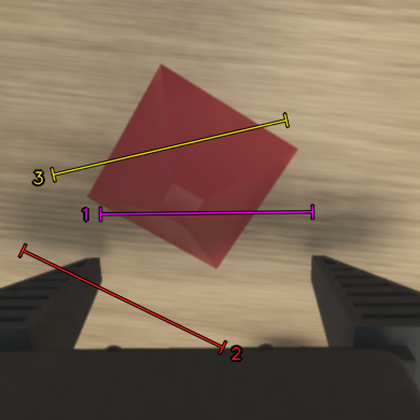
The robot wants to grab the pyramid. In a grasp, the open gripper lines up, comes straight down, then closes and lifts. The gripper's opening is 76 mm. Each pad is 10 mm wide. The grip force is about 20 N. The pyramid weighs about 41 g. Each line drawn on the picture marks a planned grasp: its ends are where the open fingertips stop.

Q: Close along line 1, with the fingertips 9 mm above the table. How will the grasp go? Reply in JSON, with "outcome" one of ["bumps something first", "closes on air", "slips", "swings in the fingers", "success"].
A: {"outcome": "slips"}
